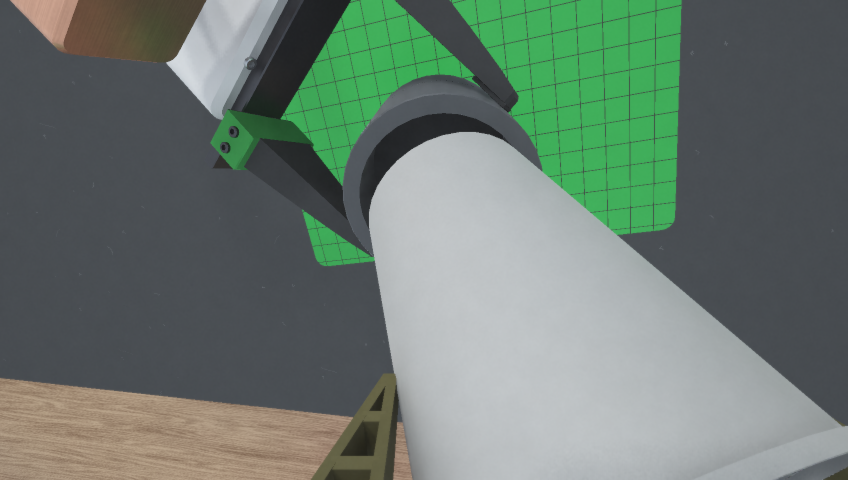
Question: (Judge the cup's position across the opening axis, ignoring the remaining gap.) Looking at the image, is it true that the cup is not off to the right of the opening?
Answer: No
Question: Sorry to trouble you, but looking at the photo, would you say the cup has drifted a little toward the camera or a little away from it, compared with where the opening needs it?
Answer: away
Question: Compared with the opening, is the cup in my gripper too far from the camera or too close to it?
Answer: It's too far from the camera.
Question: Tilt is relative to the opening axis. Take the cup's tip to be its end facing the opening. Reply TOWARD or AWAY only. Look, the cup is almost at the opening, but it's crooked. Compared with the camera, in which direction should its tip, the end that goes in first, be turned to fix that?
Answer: AWAY
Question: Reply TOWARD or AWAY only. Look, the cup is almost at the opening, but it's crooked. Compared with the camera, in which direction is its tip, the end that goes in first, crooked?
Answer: TOWARD
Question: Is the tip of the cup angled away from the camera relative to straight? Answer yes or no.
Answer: no
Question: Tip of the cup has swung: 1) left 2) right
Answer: 1
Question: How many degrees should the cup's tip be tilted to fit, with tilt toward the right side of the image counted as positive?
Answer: 14.3°
